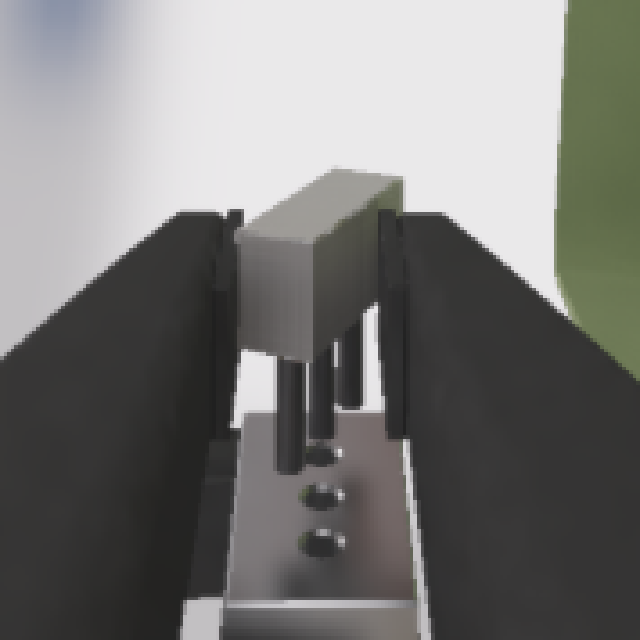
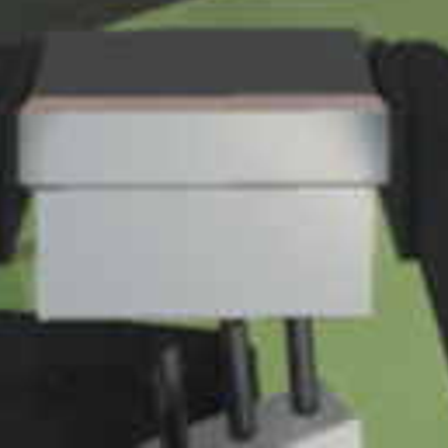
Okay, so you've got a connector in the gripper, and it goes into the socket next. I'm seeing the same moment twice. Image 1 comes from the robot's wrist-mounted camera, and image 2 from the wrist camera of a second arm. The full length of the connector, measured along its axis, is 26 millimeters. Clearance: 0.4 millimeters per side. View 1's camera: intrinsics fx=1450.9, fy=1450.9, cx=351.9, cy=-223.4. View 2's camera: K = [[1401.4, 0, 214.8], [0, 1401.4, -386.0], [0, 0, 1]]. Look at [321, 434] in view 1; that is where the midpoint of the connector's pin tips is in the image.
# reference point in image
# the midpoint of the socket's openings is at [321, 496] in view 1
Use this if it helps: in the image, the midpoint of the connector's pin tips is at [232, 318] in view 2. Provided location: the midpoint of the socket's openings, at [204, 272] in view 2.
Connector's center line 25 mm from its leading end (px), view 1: [323, 206]
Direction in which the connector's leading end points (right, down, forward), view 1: [-0.01, 1.00, 0.02]
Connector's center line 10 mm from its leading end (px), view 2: [239, 405]
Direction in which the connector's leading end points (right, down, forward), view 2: [-0.08, -0.99, -0.07]
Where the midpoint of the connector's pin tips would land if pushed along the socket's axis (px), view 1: [321, 480]
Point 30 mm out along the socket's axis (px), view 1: [324, 227]
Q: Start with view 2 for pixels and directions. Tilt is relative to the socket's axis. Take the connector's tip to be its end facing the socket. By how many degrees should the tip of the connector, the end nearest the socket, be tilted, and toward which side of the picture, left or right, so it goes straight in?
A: 5° to the right
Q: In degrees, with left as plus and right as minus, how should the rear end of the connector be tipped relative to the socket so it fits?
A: +5°
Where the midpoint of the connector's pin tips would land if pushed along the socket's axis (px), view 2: [232, 272]
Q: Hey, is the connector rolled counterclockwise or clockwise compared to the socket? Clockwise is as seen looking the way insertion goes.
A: Clockwise
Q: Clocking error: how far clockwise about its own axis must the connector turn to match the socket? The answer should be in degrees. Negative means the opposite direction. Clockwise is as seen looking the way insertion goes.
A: -25
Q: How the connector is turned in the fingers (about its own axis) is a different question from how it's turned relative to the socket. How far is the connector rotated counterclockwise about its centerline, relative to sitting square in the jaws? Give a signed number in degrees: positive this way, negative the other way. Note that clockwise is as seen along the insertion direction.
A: -25
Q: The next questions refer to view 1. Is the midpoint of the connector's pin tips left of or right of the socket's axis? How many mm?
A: 0.0 mm
